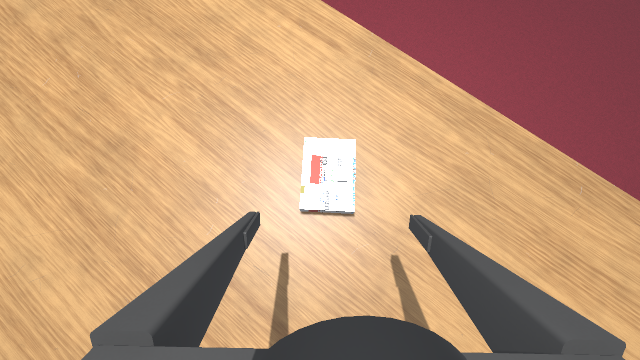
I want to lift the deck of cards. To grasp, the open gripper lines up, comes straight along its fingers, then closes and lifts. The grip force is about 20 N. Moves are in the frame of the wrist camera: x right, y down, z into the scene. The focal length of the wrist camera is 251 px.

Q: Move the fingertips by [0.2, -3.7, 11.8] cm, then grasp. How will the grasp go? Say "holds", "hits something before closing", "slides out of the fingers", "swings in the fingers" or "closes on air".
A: holds

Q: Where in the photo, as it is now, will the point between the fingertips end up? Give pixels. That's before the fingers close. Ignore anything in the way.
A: [330, 170]

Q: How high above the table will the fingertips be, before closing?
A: 0.8 cm
